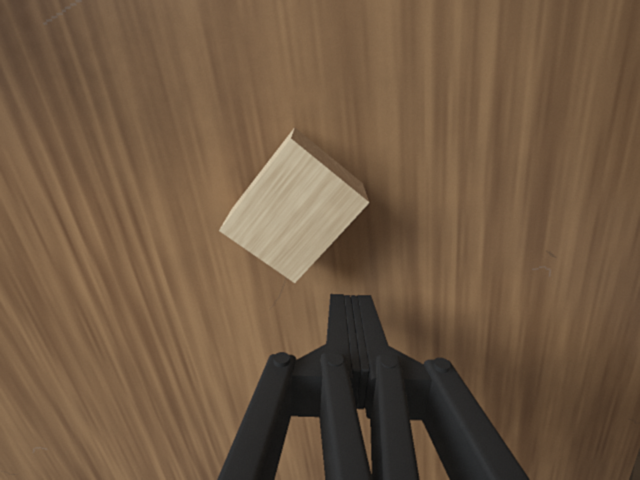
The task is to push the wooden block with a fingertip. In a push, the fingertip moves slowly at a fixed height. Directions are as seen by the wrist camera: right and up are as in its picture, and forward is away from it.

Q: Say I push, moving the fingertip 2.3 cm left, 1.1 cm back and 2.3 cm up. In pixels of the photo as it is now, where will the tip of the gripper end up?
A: (285, 252)

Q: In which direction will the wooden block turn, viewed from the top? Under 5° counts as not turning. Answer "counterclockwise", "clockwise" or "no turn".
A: clockwise
